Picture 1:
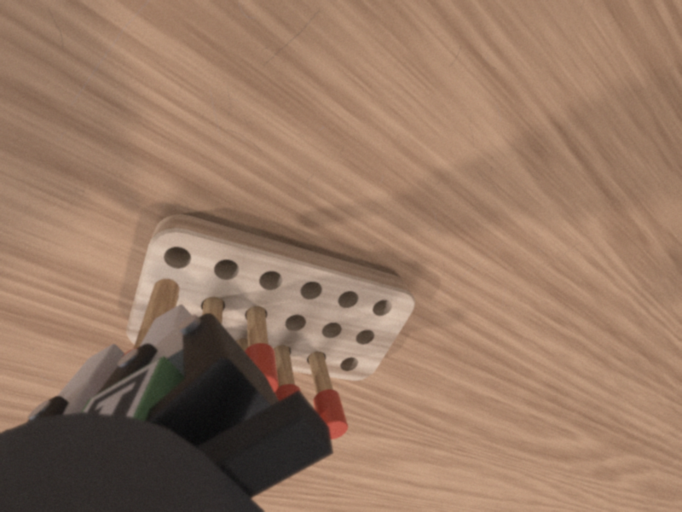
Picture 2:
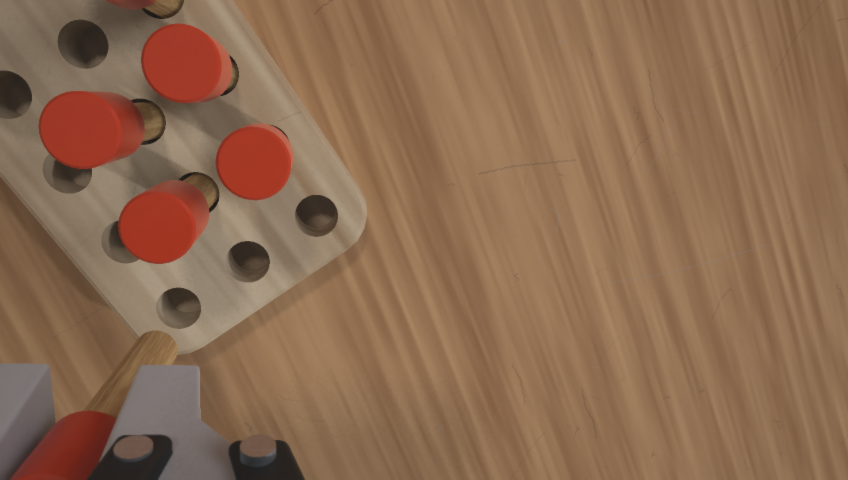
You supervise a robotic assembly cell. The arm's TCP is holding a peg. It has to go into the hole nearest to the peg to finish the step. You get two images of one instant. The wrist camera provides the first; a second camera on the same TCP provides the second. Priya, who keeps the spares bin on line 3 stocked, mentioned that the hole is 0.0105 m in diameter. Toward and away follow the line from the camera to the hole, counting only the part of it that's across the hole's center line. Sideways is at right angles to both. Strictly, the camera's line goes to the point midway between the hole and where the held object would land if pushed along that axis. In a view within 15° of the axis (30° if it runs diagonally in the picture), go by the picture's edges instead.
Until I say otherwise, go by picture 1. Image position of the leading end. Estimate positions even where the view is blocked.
(166, 287)
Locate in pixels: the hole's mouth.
(177, 257)
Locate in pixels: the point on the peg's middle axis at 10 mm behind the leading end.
(162, 303)
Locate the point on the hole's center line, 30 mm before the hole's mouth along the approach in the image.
(166, 301)
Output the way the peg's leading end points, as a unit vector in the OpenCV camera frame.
[-0.25, -0.45, 0.86]
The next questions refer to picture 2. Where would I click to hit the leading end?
(157, 348)
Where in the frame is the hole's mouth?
(178, 308)
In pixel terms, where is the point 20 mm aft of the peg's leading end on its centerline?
(128, 391)
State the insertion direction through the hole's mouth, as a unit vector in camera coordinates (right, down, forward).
[-0.17, -0.20, 0.97]
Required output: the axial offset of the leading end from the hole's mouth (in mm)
24
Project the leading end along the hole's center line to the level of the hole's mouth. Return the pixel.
(178, 313)
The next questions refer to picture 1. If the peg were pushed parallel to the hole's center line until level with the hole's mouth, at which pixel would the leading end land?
(175, 255)
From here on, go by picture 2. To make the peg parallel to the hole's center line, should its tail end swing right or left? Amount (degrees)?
1° right
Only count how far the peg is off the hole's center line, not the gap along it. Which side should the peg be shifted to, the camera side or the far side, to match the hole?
The camera side, 1 mm.
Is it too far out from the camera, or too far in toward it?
Too far out from the camera, 1 mm.
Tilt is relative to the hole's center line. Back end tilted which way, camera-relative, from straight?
Away from the camera.
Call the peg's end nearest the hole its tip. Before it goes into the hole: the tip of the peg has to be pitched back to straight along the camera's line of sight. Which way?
Away from the lens
